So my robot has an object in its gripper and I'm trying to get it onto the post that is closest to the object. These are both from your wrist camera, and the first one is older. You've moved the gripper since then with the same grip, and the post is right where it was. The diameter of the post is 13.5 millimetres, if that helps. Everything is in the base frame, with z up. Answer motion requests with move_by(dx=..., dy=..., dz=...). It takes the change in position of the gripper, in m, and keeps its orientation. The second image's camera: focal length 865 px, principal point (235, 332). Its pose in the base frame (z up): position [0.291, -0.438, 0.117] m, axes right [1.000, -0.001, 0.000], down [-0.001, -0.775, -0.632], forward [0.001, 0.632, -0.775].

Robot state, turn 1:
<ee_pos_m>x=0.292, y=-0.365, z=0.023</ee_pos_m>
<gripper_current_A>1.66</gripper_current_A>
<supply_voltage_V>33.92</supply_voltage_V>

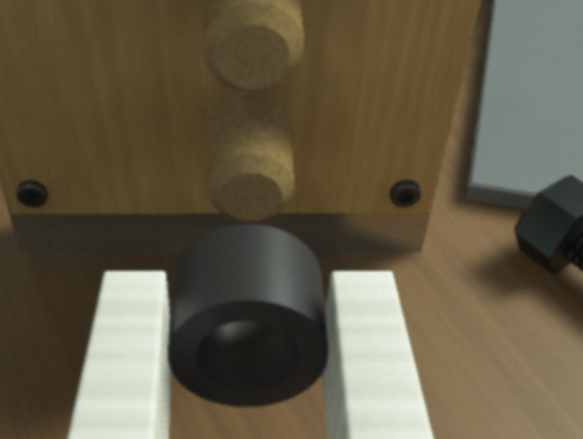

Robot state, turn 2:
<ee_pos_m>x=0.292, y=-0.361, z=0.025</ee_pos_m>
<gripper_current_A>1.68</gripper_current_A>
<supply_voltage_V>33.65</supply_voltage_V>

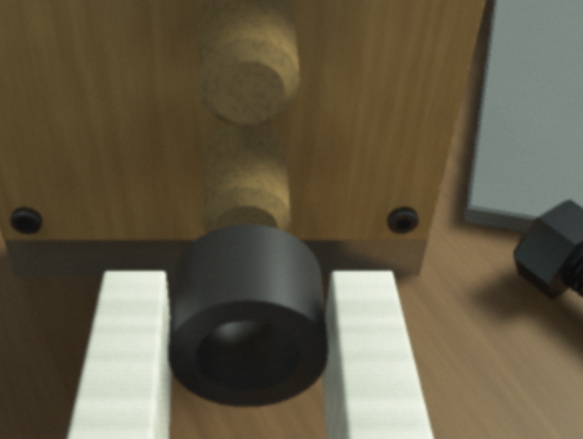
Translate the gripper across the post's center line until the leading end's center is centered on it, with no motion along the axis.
move_by(dx=0.000, dy=0.000, dz=0.001)
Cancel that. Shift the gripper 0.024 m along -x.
move_by(dx=-0.024, dy=0.000, dz=0.000)
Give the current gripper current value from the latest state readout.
1.68 A
